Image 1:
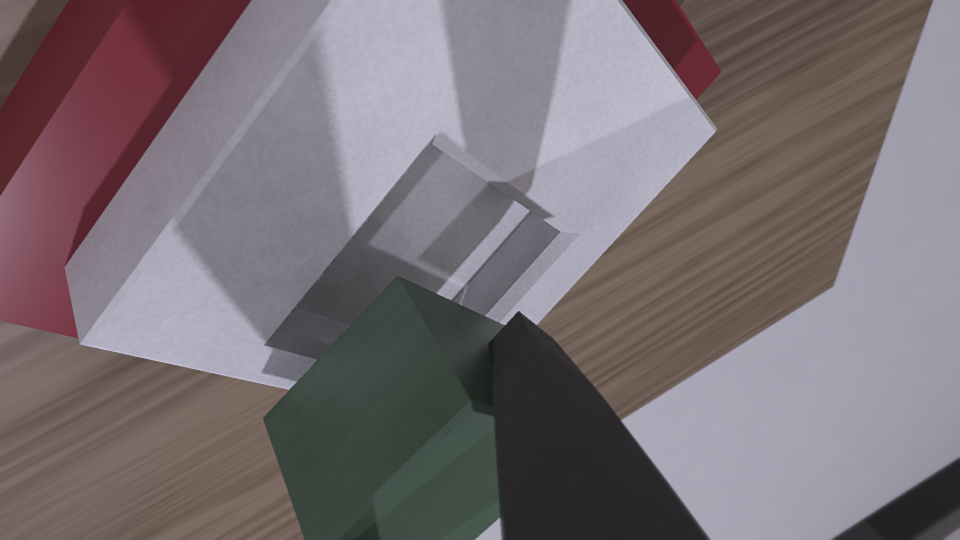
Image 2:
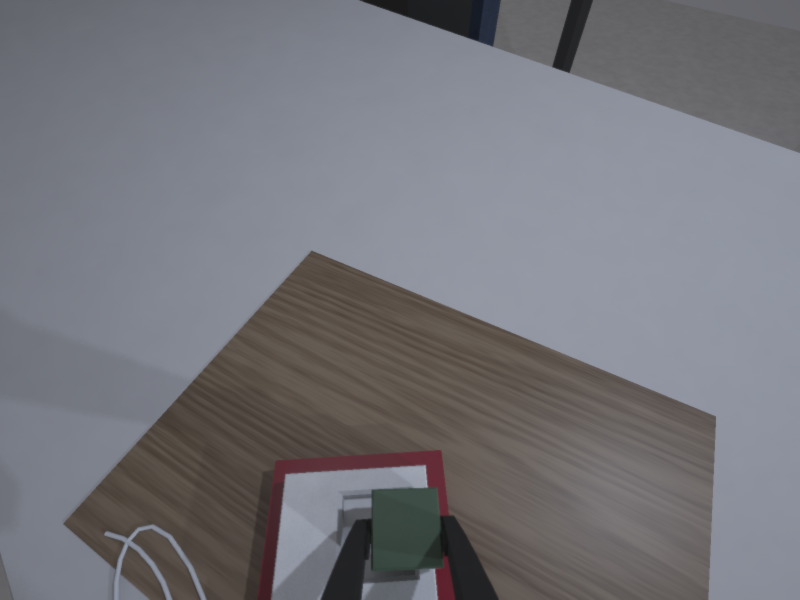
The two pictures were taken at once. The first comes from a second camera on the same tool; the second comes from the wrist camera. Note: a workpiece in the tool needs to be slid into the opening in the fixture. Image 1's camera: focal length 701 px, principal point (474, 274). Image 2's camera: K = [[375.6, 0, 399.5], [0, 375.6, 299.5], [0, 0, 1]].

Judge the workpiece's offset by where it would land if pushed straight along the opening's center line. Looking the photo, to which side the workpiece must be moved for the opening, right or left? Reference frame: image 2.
Left
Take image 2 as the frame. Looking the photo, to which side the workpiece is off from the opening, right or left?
Right
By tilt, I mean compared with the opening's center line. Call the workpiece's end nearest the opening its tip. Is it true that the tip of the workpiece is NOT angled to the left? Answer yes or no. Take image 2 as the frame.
no
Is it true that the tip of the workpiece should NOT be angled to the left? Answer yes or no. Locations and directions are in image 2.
yes
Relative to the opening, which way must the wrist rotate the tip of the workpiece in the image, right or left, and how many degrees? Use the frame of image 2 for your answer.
Right, 2.9 degrees
